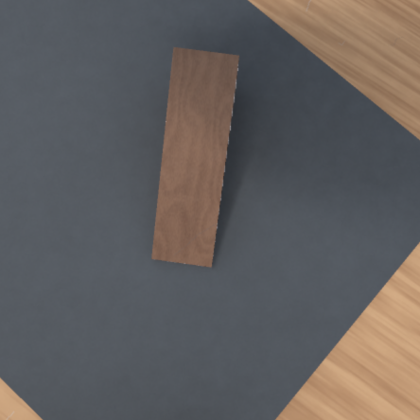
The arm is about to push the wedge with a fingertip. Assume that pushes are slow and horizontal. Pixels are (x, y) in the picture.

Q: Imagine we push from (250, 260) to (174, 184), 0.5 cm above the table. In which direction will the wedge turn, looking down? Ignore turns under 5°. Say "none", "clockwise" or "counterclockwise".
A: clockwise
